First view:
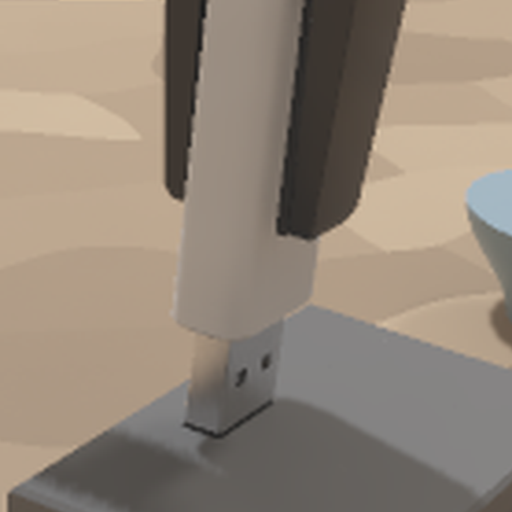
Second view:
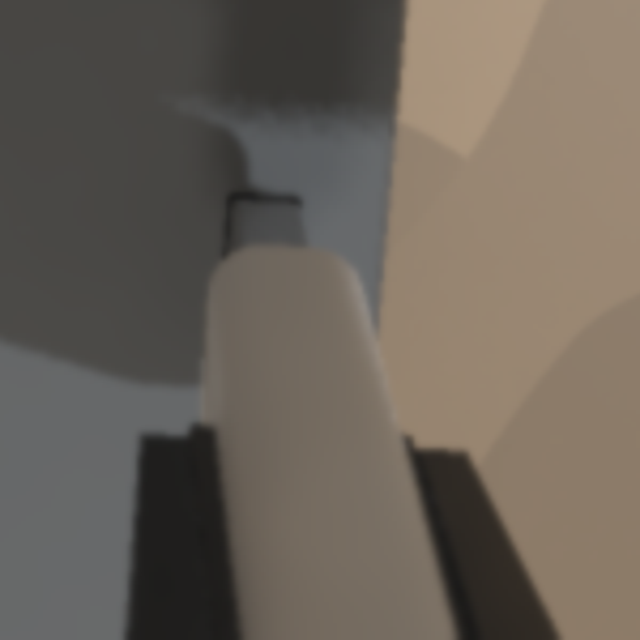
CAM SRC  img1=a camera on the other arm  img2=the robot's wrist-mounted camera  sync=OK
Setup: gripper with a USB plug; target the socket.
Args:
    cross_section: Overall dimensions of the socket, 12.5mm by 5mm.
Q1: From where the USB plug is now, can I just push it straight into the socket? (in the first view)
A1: Yes. It's lined up and straight, so push it straight in.
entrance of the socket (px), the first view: [229, 412]
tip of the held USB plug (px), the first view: [229, 410]
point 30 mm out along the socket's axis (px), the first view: [260, 152]
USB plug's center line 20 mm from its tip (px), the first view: [251, 239]
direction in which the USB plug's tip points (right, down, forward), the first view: [-0.12, 0.92, 0.37]
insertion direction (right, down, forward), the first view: [-0.11, 0.92, 0.37]
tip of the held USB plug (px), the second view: [259, 284]
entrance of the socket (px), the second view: [258, 281]
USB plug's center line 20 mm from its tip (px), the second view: [290, 462]
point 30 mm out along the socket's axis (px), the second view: [311, 567]
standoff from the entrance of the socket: 0.2 mm
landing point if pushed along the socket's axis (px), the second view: [259, 283]
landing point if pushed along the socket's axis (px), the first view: [229, 412]
